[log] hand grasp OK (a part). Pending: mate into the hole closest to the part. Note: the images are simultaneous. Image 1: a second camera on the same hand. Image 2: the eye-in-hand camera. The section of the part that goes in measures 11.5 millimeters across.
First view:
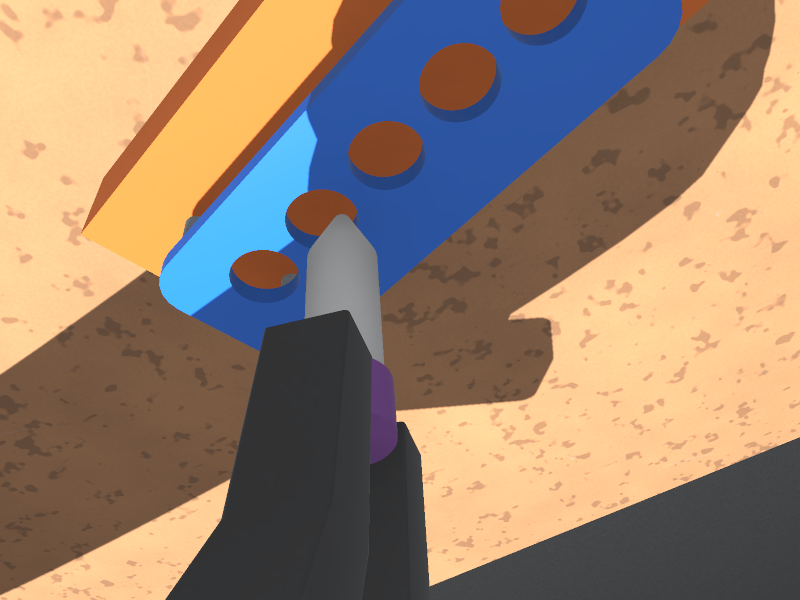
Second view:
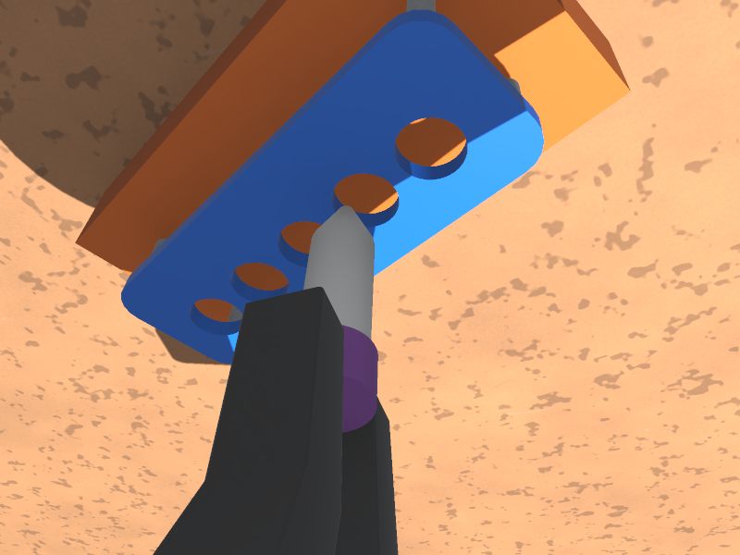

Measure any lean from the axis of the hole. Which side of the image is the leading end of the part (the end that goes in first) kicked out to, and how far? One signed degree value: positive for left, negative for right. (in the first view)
-1.9°

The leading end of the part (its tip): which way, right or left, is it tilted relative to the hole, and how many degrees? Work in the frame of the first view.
Right, 1.9°

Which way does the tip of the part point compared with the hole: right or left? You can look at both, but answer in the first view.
Right

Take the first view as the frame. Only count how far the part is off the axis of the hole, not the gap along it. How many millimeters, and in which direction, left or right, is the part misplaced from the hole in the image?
3.5 mm, right

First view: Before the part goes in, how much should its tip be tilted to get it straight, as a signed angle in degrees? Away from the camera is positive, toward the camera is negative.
+3.3°

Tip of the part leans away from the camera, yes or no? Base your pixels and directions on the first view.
No

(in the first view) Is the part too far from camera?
No

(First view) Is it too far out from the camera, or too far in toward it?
Too far in toward the camera, 1.2 mm.
